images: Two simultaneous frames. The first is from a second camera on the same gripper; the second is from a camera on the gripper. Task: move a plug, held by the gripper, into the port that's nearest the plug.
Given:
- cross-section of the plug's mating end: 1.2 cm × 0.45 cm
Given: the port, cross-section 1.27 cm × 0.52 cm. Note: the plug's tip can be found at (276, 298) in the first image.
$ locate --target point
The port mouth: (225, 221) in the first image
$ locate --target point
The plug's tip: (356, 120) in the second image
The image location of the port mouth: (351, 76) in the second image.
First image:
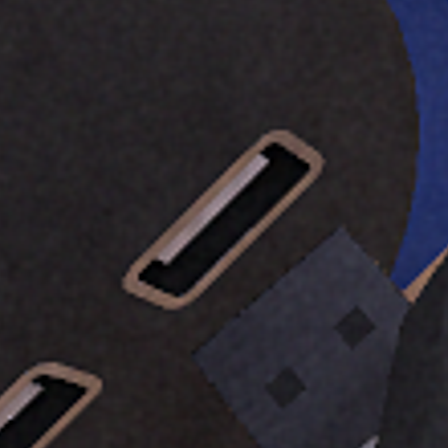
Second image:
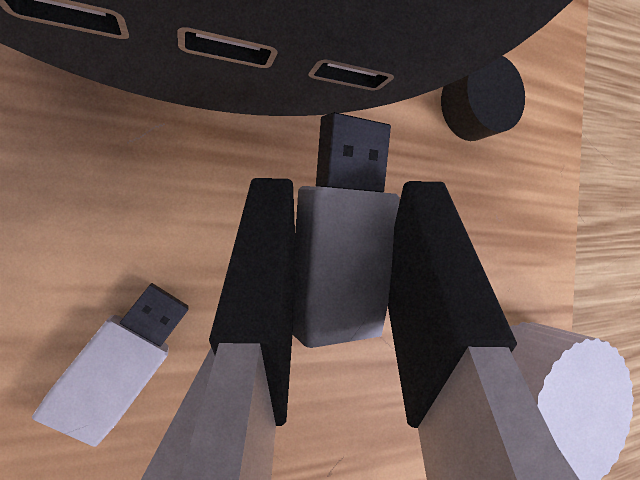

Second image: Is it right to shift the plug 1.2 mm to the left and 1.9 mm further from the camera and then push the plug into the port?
No. Swing the plug's rear end 3.6 deg to the right and 7.0 deg nearer to the camera, pivoting on its tip. Roll it 8.3 deg anticlockwise, as seen from its rear end. Then make that move, and slide it straight in.
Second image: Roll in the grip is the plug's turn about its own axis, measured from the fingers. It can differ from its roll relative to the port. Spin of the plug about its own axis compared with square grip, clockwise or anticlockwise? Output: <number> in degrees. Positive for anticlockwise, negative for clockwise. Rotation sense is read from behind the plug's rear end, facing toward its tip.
-28.4
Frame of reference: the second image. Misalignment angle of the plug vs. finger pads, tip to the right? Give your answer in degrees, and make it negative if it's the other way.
3.4
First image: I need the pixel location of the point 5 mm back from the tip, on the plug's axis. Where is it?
(324, 357)
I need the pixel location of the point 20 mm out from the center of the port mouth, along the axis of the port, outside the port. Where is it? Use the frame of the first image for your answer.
(394, 442)
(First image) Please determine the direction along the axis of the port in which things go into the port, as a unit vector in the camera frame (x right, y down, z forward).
[-0.59, -0.64, 0.50]
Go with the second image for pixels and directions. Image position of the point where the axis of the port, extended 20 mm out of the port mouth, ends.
(348, 187)
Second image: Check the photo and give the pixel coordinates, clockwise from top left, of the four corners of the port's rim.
(323, 61), (389, 76), (374, 88), (312, 75)
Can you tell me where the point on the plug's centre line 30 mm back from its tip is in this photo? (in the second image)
(341, 288)
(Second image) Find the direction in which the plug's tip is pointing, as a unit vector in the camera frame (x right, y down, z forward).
[0.08, -0.99, -0.13]
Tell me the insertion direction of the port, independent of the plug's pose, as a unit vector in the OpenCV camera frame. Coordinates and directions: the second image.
[0.03, -1.00, 0.00]
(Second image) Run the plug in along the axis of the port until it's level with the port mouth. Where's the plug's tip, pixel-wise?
(358, 70)
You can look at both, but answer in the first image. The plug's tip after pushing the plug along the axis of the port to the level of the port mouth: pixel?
(208, 208)
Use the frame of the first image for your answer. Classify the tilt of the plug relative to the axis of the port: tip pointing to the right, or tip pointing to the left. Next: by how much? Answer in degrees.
left, 1.7 deg
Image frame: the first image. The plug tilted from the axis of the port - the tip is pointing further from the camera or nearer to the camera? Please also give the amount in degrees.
nearer, 7.7 deg
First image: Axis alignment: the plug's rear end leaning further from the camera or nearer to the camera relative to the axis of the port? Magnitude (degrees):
further, 7.7 deg
